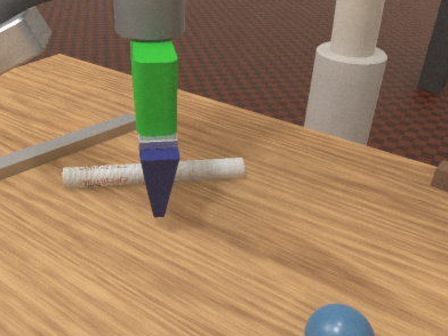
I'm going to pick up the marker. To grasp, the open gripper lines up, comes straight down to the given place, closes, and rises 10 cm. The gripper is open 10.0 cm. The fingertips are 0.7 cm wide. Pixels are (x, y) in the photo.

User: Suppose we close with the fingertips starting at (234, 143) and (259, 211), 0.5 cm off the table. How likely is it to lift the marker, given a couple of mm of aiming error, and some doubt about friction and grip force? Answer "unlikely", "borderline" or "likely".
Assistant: borderline
